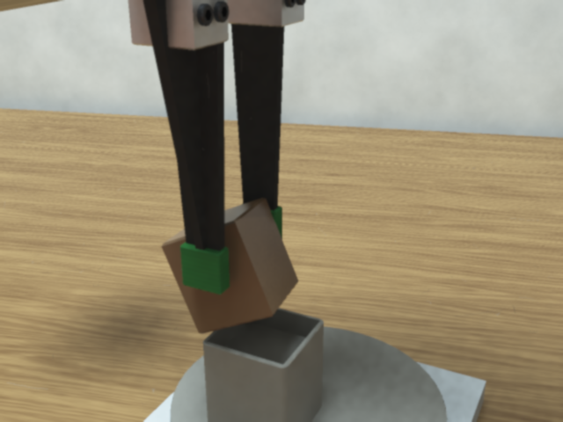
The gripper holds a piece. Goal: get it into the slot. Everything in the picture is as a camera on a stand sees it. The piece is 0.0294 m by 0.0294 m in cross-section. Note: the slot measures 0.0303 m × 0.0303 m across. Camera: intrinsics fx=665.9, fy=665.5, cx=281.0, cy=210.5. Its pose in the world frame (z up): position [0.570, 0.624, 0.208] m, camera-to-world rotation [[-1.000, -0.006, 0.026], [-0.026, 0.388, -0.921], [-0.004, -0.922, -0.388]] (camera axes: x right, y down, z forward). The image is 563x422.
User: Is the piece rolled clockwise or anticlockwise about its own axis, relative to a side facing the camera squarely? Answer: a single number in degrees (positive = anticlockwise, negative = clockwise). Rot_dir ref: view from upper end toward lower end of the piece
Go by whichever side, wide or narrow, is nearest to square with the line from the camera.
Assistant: -29
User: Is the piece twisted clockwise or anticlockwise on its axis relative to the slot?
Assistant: anticlockwise
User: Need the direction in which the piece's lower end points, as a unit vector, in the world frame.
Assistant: [-0.36, 0.20, -0.91]
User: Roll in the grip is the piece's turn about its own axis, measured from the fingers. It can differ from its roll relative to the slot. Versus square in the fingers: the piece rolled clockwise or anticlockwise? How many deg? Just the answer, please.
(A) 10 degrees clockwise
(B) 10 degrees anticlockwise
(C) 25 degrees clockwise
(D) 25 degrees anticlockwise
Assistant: B
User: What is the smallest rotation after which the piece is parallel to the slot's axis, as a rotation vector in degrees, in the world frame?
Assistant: [-12, -22, 0]
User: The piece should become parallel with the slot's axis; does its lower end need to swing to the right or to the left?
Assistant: left
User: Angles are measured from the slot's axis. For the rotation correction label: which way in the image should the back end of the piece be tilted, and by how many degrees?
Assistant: Right, 20°
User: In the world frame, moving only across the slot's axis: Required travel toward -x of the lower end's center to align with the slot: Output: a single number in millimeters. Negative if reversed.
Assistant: 4.9
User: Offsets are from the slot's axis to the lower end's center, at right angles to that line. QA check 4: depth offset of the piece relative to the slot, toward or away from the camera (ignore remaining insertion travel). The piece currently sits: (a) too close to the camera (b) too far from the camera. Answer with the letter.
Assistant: b
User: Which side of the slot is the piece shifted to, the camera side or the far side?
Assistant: The far side, 2.5 mm.
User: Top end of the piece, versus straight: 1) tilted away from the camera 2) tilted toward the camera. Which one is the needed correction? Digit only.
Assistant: 2
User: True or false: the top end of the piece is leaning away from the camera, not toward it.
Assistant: True
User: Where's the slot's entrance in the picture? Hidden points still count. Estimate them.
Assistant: (264,330)
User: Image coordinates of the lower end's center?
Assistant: (251,308)
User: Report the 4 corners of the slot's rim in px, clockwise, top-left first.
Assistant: (206,341), (248,301), (320,320), (283,364)
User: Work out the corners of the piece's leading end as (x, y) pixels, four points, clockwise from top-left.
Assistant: (232,301), (296,284), (272,316), (202,333)
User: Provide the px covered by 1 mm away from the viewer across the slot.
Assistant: 1.5
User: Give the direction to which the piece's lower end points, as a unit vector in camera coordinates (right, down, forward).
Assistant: [0.36, 0.92, 0.16]
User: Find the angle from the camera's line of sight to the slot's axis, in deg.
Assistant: 57 degrees
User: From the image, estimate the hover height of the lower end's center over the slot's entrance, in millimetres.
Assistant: 8.1 mm
